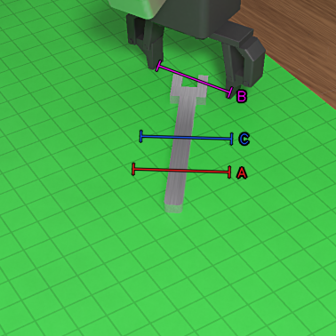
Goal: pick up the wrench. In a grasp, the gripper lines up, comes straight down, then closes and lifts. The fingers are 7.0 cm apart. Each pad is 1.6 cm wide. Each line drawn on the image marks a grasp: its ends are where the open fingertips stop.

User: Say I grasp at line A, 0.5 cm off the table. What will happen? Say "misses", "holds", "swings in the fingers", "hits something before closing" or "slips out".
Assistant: holds
